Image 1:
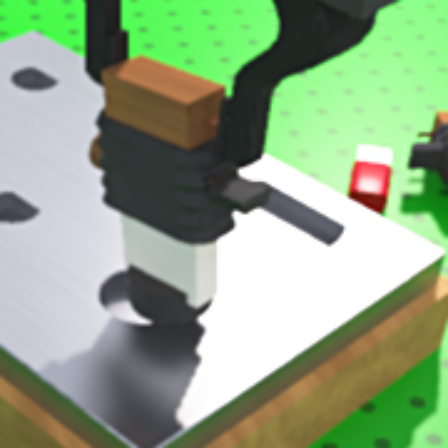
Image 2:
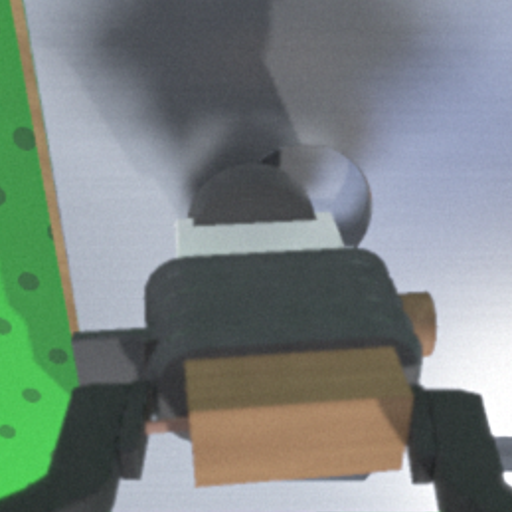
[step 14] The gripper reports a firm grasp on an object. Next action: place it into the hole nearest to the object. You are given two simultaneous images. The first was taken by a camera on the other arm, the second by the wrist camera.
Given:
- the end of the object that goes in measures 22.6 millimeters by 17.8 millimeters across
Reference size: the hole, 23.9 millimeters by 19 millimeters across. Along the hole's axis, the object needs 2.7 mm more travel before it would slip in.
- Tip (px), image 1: [172, 301]
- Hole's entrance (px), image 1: [143, 293]
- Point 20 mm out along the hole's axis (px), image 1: [145, 230]
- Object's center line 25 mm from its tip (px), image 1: [168, 215]
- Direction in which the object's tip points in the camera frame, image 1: [0.03, 0.73, 0.68]
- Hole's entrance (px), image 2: [303, 211]
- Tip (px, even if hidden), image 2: [250, 223]
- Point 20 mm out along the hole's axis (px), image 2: [309, 268]
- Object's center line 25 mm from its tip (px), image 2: [267, 298]
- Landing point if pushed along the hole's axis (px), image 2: [250, 216]
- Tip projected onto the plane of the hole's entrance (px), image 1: [171, 309]
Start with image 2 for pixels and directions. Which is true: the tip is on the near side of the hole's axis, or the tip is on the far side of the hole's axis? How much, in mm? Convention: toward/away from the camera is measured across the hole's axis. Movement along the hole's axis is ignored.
Far side, 0.4 mm
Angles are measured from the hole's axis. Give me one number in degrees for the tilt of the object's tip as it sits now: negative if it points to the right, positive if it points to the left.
+6°
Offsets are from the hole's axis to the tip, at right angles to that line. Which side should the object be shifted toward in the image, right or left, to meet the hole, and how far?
Right, 9.6 mm
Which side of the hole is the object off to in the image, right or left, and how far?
Left, 9.6 mm
